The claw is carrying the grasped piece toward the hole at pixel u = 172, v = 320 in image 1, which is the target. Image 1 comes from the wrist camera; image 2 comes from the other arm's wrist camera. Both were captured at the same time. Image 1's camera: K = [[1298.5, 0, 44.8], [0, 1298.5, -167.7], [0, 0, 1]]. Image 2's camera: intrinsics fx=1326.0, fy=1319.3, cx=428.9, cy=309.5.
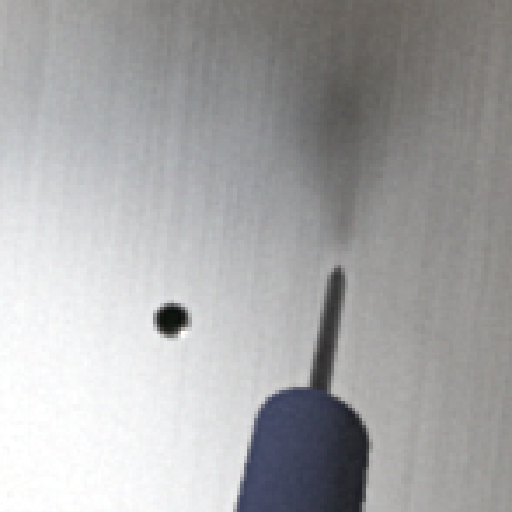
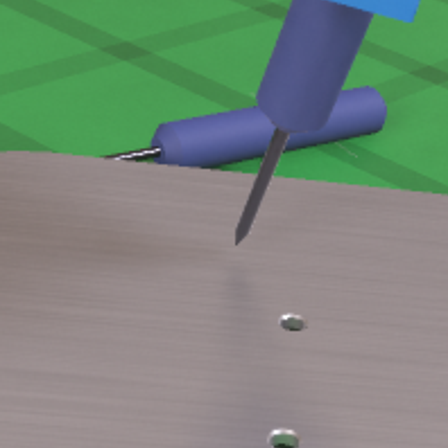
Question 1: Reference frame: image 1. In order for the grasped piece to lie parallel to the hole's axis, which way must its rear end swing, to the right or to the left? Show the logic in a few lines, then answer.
Tip at (339, 264)
30 mm back along its center line: (300, 505)
If it were straight, that would be at (408, 433)
The difference has a component of 120.2 px to the left
At about 14.42 px/mm, that's 120.2 / 14.42 = 8.3 mm
Its rear end leans asin(8.3 / 30) = 16° that way, so its tip points to the right
Answer: right
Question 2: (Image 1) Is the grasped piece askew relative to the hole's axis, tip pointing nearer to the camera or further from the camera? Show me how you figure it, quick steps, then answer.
Tip at (339, 264)
30 mm back along its center line: (300, 505)
If it were straight, that would be at (408, 433)
The difference has a component of 64.6 px further from the camera
At about 14.0 px/mm, that's 64.6 / 14.0 = 4.6 mm
Its rear end leans asin(4.6 / 30) = 9° that way, so its tip points nearer to the camera
Answer: nearer
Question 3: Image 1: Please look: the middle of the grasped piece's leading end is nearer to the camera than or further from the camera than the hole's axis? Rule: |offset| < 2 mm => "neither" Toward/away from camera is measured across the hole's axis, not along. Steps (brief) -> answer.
Image 1: tip at (339, 264), hole at (172, 320)
Image 2: tip at (236, 244), hole at (293, 322)
Let g be the gap along the axis, d the offset away from image 1's camera, and s the offset to the right in image 1
s ≈ 16.3 mm
In image 1 it looks -4.2 mm out along the axis: 0.4 g + 0.9 d - 0.14 s = -4.2
In image 2 it looks 9.1 mm out along the axis: 0.84 g + 0.18 d + 0.51 s = 9.1
Solving: g = 1.5 mm, d = -2.8 mm
Answer: nearer
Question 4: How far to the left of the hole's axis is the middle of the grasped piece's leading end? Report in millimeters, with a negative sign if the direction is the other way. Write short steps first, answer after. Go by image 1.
Tip at (339, 264), hole at (172, 320)
Gap along the axis ≈ 1.6 mm
Pushed straight in, it lands at (337, 258)
Its miss has a component of 174.5 px to the right
Scale that way ≈ 10.71 px/mm
Offset = 174.5 / 10.71 = 16.3 mm
Answer: -16.3
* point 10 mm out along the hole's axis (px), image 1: (175, 370)
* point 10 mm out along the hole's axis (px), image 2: (301, 249)
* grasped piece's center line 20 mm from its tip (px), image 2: (284, 125)
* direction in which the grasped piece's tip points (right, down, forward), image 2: [-0.38, 0.67, 0.64]
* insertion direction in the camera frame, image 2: [-0.14, 0.84, 0.52]
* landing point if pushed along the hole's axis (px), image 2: (235, 255)
